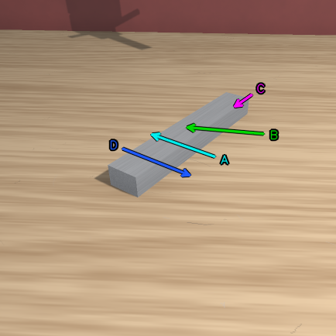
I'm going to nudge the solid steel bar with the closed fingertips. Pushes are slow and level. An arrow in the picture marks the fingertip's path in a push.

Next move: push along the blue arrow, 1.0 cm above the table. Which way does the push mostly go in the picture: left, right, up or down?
right

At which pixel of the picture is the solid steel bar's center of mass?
(190, 134)

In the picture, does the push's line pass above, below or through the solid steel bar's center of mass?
Below it

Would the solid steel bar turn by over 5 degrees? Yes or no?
Yes
